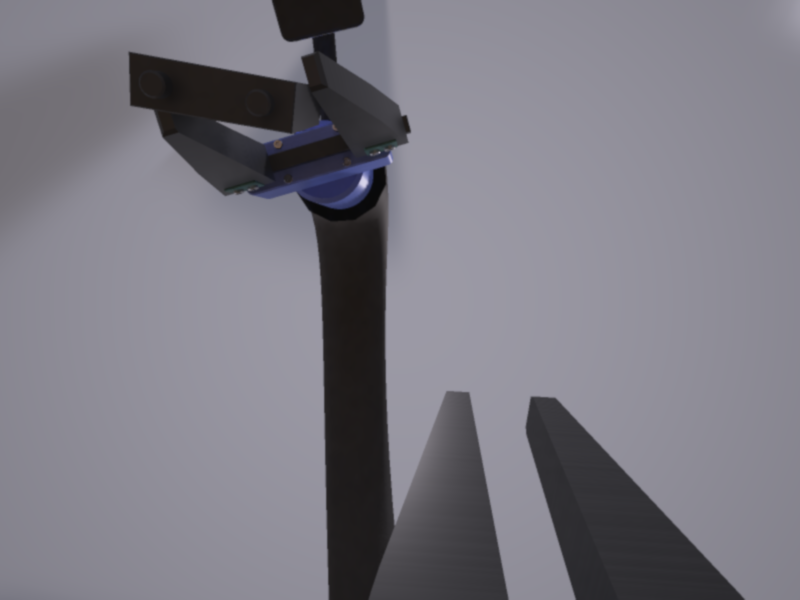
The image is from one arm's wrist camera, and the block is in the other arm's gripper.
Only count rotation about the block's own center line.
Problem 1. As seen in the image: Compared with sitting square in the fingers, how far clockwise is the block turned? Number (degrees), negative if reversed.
25
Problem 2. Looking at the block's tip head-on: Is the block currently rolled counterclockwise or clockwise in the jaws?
Clockwise
